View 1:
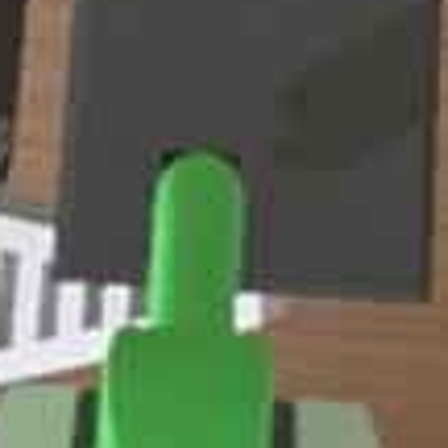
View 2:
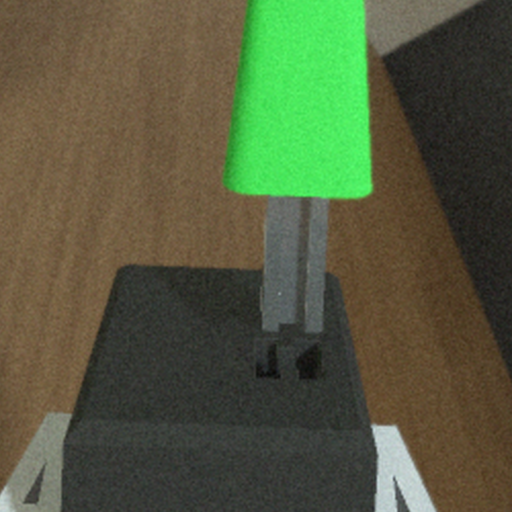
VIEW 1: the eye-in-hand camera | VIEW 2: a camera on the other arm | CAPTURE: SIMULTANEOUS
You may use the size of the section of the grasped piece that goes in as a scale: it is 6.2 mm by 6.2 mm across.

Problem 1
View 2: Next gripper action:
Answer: It's lined up and straight, so push it straight in.
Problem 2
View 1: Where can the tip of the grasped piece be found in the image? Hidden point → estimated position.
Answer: x=199, y=212
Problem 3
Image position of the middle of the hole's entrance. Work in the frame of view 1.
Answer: x=200, y=197
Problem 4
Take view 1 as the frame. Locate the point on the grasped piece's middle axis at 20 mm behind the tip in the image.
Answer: x=194, y=289
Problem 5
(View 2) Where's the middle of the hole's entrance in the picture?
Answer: x=288, y=358
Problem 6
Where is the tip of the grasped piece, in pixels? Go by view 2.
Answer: x=290, y=316
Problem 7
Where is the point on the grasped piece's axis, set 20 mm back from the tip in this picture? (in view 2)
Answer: x=299, y=133
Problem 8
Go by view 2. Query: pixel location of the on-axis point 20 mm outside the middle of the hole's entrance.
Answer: x=297, y=176
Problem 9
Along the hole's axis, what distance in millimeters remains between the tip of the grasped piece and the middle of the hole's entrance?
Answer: 4.6 mm
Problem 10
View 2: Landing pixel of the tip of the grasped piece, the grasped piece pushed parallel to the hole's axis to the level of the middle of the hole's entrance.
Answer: x=288, y=358
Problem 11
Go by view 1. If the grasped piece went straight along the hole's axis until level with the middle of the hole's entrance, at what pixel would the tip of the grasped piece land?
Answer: x=200, y=197
